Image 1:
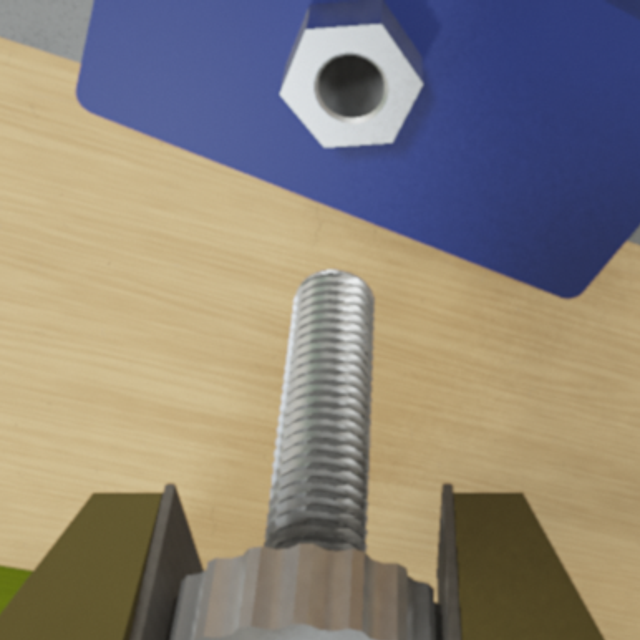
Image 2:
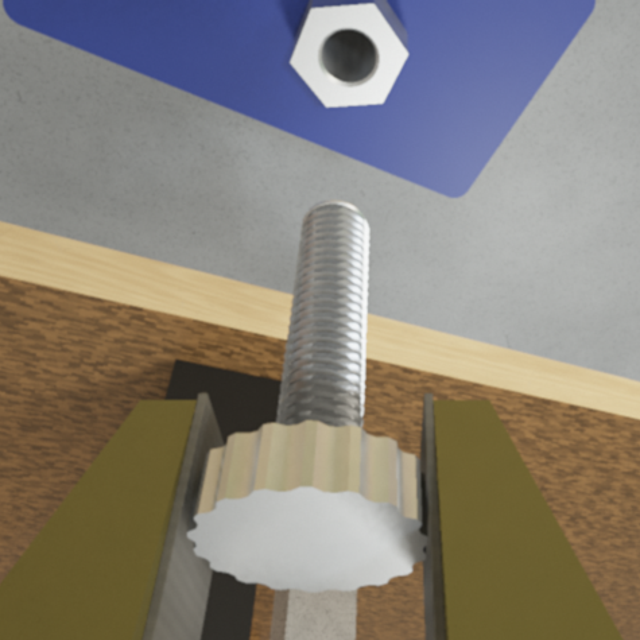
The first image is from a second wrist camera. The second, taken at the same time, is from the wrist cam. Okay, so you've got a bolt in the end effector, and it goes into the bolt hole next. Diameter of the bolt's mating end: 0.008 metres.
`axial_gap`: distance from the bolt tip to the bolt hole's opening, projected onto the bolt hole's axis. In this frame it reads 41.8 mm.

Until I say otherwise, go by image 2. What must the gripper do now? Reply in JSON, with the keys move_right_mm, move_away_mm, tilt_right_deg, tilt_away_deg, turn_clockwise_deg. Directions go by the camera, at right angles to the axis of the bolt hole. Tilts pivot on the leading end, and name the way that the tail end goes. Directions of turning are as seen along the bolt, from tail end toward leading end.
{"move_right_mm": 0.0, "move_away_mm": 0.2, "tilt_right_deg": 0, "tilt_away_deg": 0, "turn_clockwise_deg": 0}

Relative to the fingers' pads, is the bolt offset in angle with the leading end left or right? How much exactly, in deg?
0°

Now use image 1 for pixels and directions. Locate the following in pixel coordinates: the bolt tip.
(335, 298)

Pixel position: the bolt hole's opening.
(351, 89)

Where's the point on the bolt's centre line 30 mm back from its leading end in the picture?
(314, 563)

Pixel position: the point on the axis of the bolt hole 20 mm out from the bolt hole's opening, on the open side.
(344, 173)

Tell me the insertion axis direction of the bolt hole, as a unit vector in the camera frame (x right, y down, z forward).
[0.00, -0.74, 0.67]

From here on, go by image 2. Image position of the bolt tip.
(335, 225)

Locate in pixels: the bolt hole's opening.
(348, 58)

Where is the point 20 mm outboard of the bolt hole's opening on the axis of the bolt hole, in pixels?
(343, 126)

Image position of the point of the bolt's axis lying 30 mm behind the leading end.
(318, 440)

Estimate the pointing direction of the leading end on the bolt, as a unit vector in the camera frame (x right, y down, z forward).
[0.00, -0.74, 0.67]

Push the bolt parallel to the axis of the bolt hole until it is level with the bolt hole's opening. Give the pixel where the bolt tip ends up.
(348, 57)

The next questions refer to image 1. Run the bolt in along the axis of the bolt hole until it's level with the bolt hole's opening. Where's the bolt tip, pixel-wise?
(351, 90)
